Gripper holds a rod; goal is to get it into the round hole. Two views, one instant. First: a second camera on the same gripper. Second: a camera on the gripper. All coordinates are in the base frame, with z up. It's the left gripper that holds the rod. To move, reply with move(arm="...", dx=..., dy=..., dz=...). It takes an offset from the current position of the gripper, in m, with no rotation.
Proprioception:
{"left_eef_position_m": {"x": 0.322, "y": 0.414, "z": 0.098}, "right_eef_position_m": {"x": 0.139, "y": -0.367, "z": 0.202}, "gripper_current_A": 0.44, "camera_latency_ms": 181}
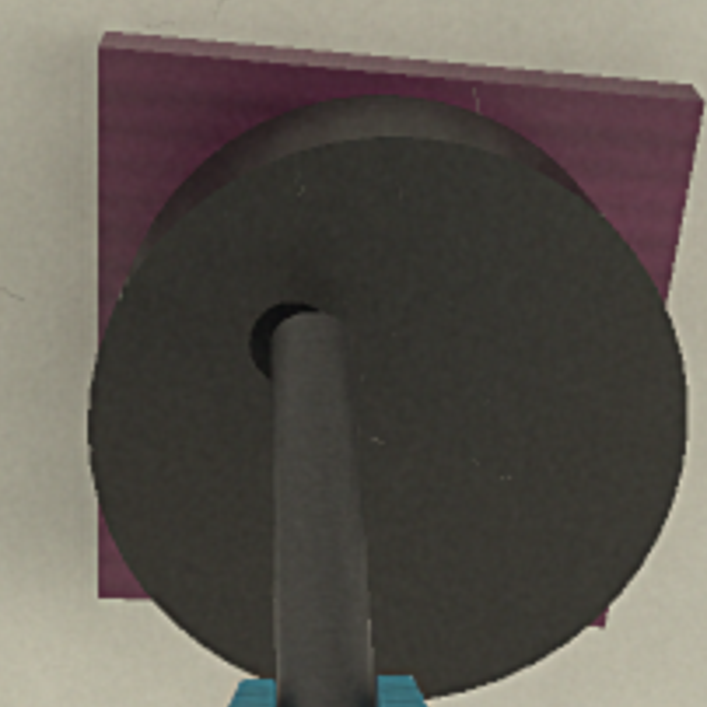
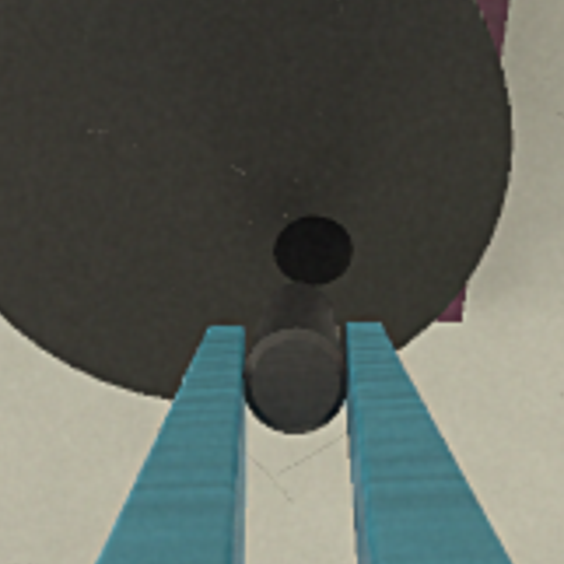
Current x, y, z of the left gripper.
{"x": 0.322, "y": 0.414, "z": 0.098}

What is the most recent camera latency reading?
181 ms
